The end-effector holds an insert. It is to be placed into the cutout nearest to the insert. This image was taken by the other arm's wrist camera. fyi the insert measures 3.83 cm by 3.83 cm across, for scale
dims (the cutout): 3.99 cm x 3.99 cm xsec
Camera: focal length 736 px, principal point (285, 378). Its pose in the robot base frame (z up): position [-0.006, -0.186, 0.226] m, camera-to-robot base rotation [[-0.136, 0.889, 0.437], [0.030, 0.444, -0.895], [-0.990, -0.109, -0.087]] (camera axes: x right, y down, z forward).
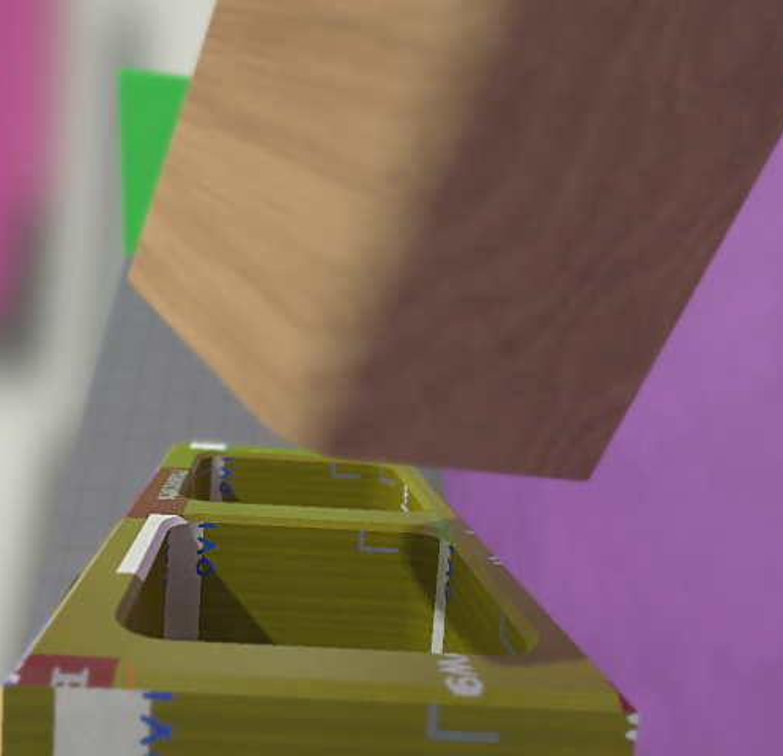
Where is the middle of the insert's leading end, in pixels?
(350, 371)

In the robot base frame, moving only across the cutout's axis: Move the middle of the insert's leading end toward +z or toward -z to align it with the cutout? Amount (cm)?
+z, 0.05 cm

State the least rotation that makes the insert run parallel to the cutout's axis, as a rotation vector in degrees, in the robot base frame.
[-5, 16, 13]

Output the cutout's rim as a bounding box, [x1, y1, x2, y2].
[115, 513, 544, 653]

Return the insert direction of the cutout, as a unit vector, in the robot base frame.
[0.93, 0.36, -0.06]

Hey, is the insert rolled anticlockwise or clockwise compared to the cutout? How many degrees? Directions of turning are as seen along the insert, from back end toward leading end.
anticlockwise, 32 deg

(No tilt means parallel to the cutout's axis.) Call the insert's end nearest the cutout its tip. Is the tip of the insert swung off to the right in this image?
No.

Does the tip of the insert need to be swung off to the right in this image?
Yes.

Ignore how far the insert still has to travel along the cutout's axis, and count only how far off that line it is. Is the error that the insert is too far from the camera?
No

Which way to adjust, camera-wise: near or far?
Far.

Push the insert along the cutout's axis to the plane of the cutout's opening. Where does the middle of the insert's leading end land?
(335, 606)

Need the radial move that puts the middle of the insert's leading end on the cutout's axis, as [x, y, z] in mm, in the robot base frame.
[4.1, -10.5, 0.5]

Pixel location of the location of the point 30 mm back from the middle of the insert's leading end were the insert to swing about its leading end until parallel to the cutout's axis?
(371, 66)

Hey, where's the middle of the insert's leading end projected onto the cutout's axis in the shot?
(330, 362)

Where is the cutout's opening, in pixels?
(317, 568)

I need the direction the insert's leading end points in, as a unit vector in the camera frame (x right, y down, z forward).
[-0.36, 0.89, 0.29]

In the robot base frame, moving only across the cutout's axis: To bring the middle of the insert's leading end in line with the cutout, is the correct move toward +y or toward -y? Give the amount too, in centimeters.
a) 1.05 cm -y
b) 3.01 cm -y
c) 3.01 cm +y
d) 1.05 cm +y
a

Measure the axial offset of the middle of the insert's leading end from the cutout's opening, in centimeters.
2.47 cm

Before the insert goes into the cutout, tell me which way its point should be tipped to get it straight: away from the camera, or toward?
Toward

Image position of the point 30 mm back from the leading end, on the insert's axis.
(478, 73)
